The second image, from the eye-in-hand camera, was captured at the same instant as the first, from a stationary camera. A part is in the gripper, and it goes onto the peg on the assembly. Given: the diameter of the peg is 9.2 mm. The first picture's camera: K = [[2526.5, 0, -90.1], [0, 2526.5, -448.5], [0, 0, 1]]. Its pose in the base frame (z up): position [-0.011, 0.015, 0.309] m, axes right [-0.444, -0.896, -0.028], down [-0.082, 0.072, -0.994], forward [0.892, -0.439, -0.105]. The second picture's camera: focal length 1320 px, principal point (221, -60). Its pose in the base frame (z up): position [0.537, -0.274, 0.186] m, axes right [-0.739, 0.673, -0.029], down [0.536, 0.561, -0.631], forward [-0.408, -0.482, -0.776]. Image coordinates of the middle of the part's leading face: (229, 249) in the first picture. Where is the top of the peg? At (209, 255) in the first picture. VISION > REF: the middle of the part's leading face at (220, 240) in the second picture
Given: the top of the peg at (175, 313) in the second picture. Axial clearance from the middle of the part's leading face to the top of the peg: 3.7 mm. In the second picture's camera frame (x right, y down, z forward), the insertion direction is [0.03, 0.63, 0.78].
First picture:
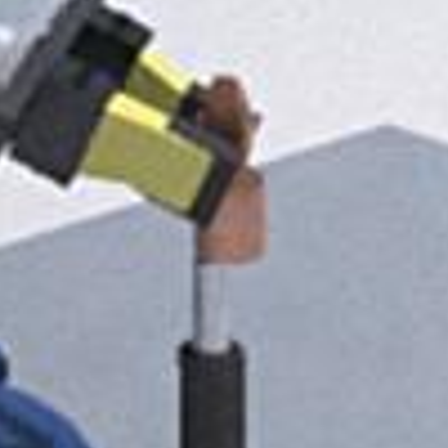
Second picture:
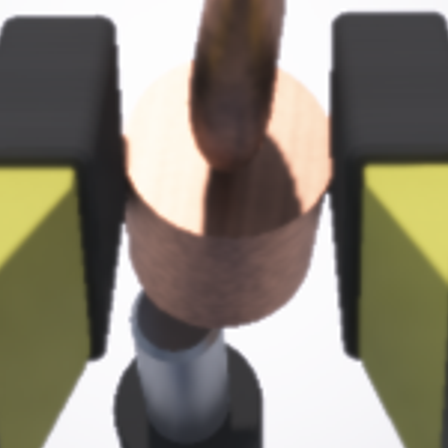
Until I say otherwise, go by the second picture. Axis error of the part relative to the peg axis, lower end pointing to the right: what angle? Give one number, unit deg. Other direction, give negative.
-4
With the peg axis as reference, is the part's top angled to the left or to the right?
right
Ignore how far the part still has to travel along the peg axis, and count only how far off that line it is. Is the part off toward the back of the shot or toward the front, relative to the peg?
Toward the back
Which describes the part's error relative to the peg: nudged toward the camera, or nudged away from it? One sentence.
It's nudged away from the camera.
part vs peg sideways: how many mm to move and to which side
5.0 mm, left
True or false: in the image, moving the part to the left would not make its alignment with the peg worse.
True
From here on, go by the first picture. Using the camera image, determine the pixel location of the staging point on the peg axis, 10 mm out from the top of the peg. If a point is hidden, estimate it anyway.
(209, 216)
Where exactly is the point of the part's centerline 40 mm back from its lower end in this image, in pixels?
(226, 97)
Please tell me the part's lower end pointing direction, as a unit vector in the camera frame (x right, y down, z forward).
[0.05, 0.98, 0.17]
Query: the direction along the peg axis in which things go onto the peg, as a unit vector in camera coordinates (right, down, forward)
[0.03, 0.99, 0.10]
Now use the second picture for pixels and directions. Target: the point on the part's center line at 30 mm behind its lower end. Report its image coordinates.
(236, 67)
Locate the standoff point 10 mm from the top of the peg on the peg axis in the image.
(169, 268)
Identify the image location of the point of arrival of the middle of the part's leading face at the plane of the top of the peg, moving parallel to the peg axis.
(221, 257)
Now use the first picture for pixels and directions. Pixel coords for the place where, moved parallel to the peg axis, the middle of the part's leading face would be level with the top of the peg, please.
(230, 263)
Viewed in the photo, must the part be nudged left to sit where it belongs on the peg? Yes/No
Yes
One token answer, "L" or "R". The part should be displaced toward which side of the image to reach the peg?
L
